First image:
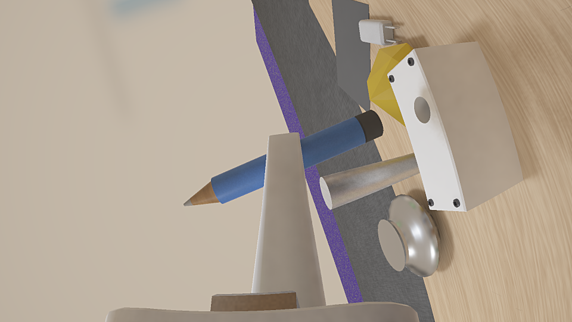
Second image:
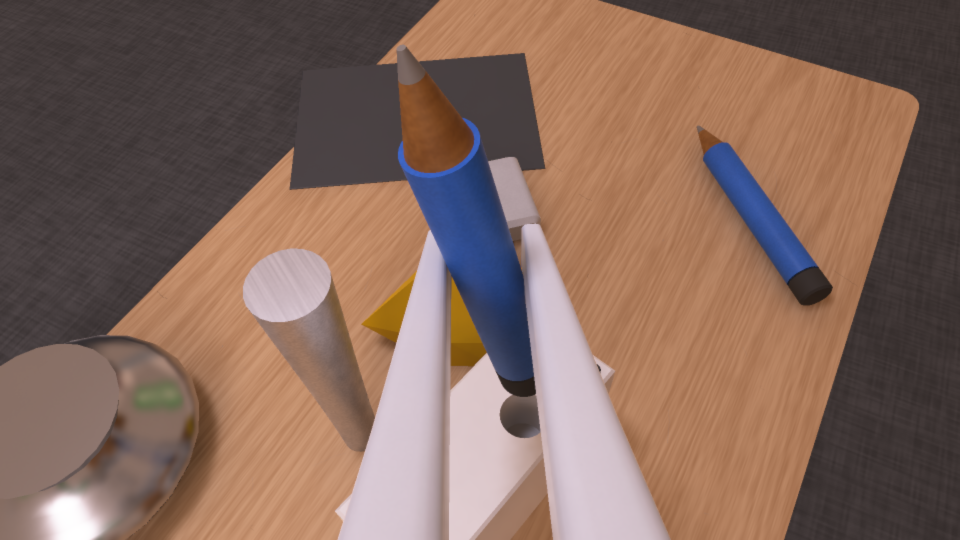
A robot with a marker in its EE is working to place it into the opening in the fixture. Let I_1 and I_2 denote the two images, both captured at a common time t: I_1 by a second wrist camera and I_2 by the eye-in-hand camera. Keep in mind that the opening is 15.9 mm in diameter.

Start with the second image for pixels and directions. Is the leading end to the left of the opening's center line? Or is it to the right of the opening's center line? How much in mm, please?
0 mm
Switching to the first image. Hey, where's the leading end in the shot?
(377, 122)
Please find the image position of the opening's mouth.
(421, 110)
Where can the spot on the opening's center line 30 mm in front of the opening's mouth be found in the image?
(378, 121)
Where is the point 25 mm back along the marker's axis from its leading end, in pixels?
(335, 140)
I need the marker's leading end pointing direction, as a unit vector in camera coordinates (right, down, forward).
[0.92, -0.39, -0.02]
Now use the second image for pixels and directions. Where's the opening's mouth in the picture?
(523, 414)
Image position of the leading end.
(525, 373)
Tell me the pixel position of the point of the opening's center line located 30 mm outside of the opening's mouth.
(525, 374)
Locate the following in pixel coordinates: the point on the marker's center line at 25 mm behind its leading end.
(509, 331)
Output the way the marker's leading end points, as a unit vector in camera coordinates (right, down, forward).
[0.22, 0.56, 0.80]
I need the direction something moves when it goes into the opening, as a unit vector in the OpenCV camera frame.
[0.04, 0.57, 0.82]
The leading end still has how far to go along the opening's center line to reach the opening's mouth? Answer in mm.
31 mm
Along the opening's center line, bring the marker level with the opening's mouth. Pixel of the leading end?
(523, 415)
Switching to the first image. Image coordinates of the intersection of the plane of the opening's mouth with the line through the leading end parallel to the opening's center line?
(422, 110)
